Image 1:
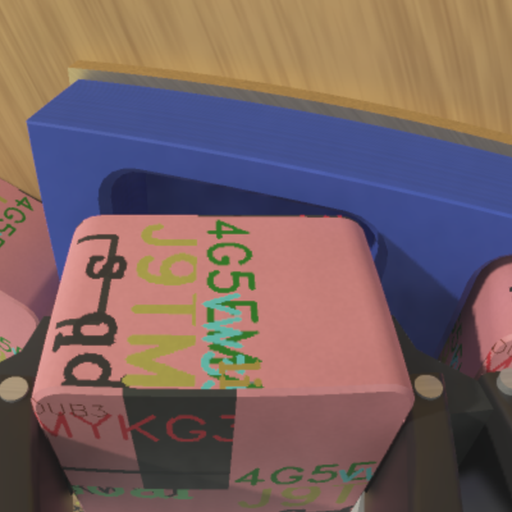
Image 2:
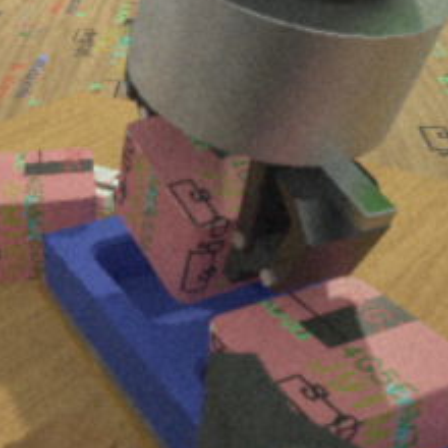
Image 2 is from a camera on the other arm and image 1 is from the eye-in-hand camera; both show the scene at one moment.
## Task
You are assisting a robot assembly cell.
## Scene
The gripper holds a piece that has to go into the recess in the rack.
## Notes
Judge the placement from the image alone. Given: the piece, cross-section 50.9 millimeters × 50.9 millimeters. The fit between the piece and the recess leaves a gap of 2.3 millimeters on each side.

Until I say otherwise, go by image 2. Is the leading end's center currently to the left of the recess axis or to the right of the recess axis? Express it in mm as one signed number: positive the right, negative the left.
+5.3
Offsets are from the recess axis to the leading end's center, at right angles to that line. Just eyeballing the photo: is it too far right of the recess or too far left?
It's too far right.
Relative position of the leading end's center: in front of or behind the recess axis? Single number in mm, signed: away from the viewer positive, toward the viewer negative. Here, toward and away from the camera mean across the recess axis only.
+3.0
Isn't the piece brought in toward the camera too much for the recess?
No
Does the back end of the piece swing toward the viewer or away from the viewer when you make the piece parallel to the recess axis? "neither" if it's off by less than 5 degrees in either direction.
away
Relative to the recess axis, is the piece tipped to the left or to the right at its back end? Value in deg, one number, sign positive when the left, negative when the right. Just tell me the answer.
-9
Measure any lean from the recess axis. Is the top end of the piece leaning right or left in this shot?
Right.
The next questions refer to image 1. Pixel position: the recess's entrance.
[230, 301]
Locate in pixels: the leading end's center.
[218, 315]
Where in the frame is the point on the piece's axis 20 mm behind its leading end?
[219, 400]
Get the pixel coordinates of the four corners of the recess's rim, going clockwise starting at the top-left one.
[102, 170], [385, 229], [331, 402], [126, 347]
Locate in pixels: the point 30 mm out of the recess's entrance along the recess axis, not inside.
[183, 412]
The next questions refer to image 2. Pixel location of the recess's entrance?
[191, 262]
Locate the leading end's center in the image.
[207, 233]
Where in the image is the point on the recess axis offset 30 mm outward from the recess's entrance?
[192, 184]
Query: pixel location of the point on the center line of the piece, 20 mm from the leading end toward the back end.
[218, 190]
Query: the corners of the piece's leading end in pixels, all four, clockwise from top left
[112, 202], [233, 171], [309, 265], [178, 306]
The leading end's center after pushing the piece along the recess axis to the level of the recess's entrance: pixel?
[207, 258]
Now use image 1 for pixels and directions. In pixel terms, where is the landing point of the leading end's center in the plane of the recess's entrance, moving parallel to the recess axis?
[232, 281]
